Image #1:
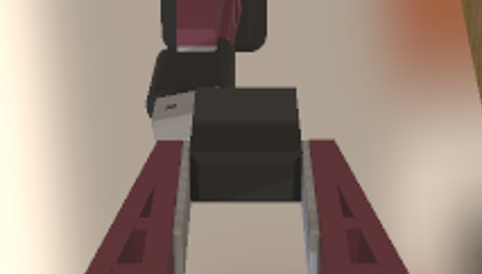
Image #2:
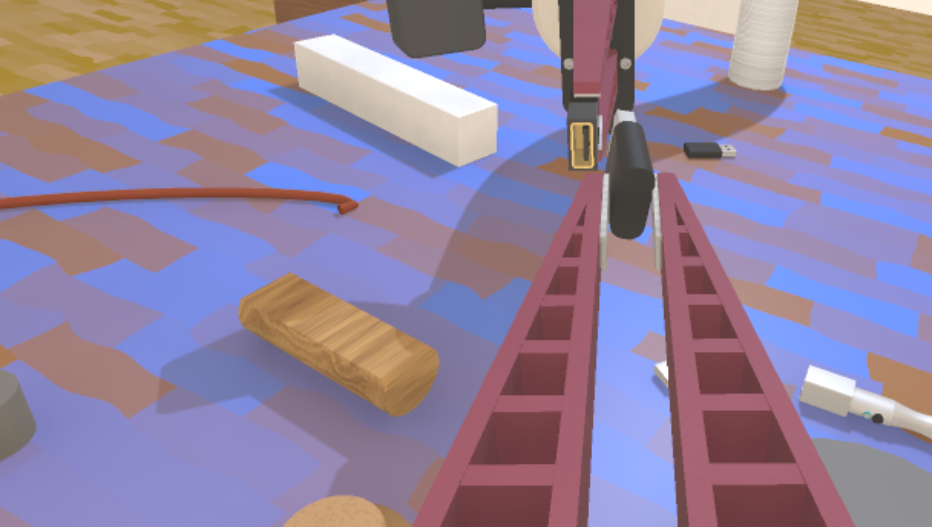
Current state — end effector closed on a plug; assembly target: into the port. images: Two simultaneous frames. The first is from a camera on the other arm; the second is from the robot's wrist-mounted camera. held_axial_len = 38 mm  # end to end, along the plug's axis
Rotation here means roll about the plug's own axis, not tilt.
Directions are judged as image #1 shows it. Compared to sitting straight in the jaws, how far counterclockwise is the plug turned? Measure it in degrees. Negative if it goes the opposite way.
12
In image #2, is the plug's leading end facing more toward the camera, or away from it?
Away
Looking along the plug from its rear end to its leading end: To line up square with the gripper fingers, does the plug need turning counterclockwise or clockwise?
Counterclockwise
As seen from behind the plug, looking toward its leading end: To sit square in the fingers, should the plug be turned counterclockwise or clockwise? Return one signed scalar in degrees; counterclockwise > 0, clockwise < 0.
12
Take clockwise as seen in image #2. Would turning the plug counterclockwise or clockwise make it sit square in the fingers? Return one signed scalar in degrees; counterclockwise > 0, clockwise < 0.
12
